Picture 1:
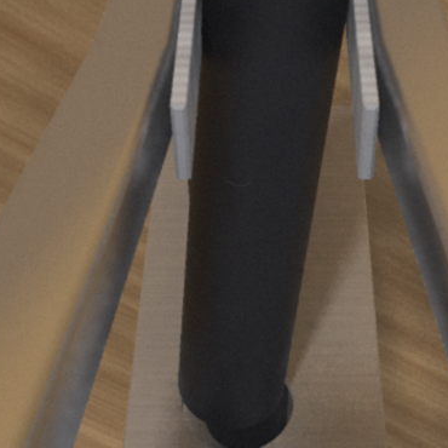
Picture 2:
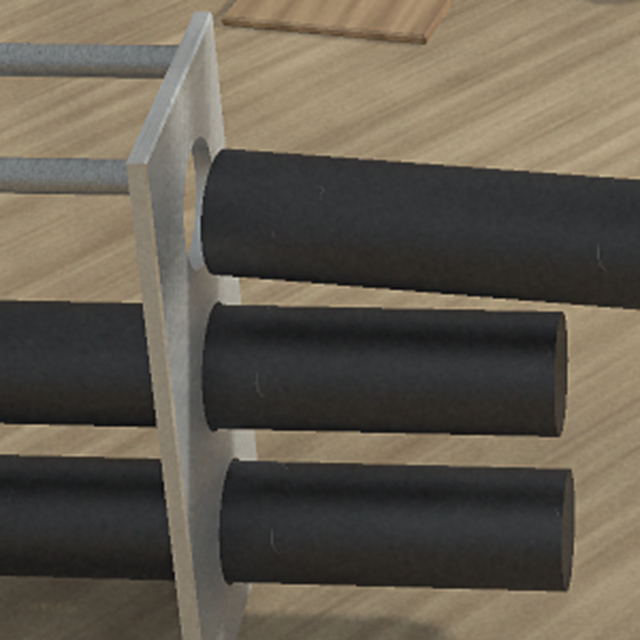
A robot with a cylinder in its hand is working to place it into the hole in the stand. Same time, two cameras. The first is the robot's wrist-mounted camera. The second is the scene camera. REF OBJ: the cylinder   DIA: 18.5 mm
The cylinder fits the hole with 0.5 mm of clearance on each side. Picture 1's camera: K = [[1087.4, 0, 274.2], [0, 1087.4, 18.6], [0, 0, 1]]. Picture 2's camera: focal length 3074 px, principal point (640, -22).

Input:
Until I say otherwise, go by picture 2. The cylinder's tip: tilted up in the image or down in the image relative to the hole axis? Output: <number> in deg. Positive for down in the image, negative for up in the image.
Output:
-3.3
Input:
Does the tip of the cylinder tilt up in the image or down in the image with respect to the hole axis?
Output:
Up
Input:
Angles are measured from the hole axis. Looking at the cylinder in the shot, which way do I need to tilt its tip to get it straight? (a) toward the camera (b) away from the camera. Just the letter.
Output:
a
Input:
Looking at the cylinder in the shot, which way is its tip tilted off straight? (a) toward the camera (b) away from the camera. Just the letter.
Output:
b
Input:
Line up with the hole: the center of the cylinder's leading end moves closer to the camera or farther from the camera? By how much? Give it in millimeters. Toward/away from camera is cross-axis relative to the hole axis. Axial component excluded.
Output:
2.1 mm closer
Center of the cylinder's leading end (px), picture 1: (231, 380)
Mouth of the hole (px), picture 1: (237, 400)
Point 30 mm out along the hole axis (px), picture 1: (233, 291)
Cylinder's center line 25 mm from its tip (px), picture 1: (241, 288)
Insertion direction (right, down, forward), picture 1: [0.00, 0.78, 0.62]
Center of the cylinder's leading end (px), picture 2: (220, 211)
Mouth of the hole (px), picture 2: (199, 203)
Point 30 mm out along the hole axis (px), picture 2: (403, 206)
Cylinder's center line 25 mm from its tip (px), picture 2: (387, 224)
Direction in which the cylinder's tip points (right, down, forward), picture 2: [-0.99, -0.06, 0.16]
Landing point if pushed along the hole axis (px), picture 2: (202, 211)
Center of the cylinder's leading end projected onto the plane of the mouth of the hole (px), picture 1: (231, 389)
